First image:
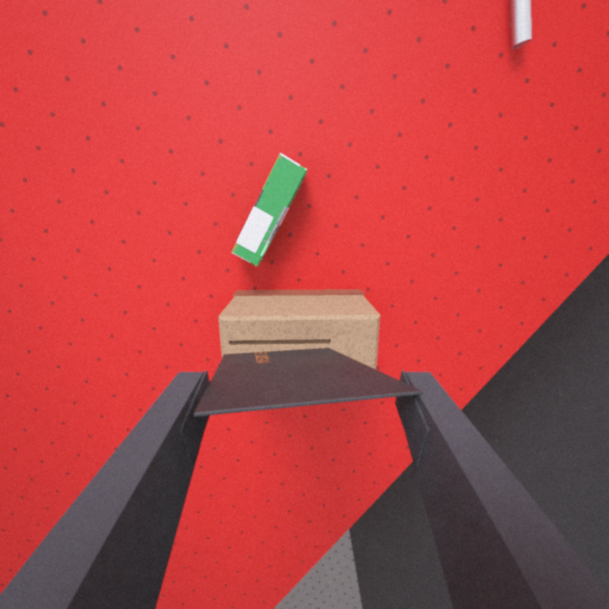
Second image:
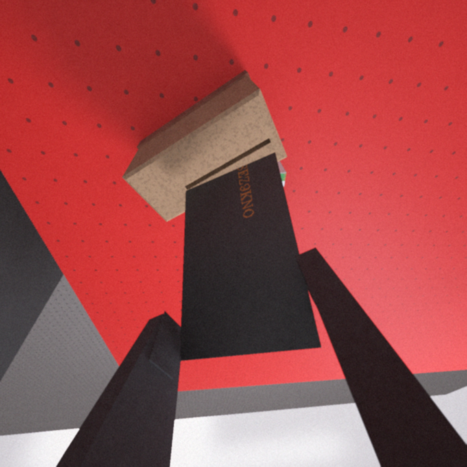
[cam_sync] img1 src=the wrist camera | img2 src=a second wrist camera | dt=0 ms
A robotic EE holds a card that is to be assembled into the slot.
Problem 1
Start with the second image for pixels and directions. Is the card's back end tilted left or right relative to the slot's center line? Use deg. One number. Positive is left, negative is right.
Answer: 3
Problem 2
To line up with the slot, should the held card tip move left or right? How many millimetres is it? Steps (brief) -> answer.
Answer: Tip at [227, 173], slot at [225, 165]
Gap along the axis ≈ 10.9 mm
Pushed straight in, it lands at [225, 164]
Its miss has a component of 0.3 px right
Scale that way ≈ 1.75 px/mm
Offset = 0.3 / 1.75 = 0.2 mm
So: left, 0.2 mm
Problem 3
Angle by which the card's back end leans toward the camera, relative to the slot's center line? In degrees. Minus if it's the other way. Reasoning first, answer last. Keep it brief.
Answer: Tip at [227, 173]
50 mm back along its center line: [234, 259]
If it were straight, that would be at [236, 235]
The difference has a component of 28.8 px away from the camera
At about 1.77 px/mm, that's 28.8 / 1.77 = 16.3 mm
Its back end leans asin(16.3 / 50) = 19° that way, so its tip points toward the camera
So: -19
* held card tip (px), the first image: [278, 351]
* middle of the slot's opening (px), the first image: [280, 342]
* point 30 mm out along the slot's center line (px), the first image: [276, 368]
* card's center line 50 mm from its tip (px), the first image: [293, 371]
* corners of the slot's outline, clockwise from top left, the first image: [229, 340], [330, 339], [330, 343], [229, 345]
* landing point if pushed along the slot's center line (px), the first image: [279, 343]
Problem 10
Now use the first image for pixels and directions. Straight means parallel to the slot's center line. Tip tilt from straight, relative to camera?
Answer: 18° away from the camera.
